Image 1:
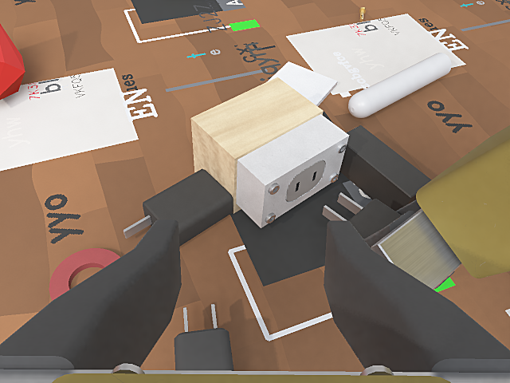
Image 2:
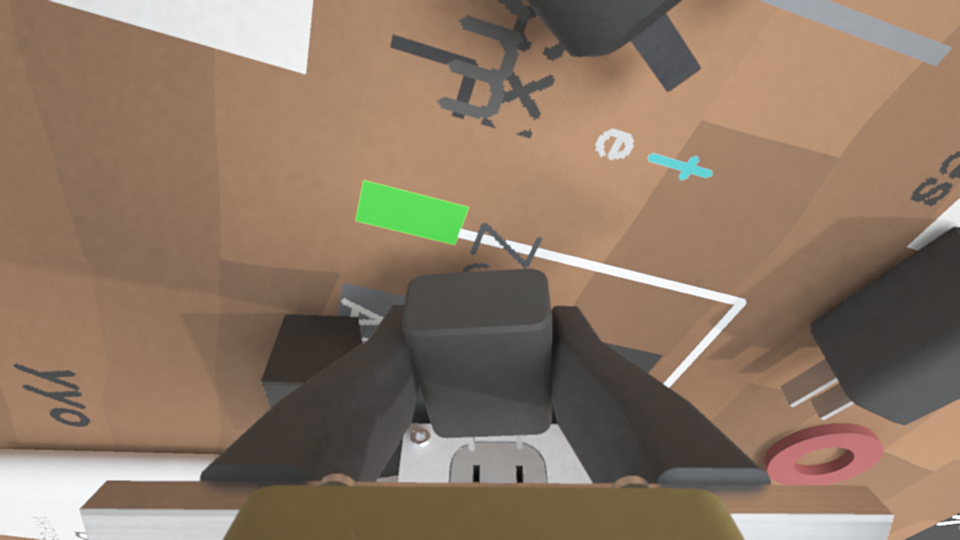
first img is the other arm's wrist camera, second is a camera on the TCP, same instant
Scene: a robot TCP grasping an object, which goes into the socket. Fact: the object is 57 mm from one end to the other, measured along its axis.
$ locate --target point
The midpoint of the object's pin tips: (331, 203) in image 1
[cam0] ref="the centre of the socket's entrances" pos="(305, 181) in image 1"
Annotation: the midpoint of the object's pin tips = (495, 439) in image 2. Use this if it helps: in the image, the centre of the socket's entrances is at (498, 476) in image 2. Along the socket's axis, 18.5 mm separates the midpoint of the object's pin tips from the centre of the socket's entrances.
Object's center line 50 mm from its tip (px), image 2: (479, 321)
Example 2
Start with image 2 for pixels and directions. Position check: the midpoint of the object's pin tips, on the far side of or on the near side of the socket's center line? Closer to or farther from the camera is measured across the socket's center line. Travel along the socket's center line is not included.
Far side
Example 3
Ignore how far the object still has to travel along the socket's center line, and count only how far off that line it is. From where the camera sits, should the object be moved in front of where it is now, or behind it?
in front
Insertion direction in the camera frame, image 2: [0.00, 0.74, 0.68]
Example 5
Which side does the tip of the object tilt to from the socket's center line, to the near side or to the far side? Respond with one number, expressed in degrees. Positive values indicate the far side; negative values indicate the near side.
2.4
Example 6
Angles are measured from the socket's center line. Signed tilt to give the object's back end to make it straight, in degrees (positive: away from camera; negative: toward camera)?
+2.4°
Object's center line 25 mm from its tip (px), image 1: (370, 230)
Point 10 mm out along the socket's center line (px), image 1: (318, 192)
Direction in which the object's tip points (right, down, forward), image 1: [-0.70, -0.54, 0.48]
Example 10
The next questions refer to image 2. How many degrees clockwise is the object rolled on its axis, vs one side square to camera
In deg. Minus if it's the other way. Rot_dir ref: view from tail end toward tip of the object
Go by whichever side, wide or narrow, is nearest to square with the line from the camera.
6.6
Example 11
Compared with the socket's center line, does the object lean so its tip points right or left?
Right
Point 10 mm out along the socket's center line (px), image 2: (498, 459)
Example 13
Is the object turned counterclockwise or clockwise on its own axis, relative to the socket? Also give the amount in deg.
0.0°
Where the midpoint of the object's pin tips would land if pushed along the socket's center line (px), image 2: (494, 472)
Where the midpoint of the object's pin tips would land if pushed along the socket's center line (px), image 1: (306, 182)
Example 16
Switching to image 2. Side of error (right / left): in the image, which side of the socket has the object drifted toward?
Left
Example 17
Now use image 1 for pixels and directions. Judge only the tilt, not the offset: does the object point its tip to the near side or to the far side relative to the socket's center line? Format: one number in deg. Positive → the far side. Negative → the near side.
-1.1
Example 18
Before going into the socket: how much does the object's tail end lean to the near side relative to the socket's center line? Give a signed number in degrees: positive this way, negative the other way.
-1.1
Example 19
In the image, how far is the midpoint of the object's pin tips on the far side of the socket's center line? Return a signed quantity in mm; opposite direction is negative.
1.4
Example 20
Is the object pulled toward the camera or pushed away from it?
pushed
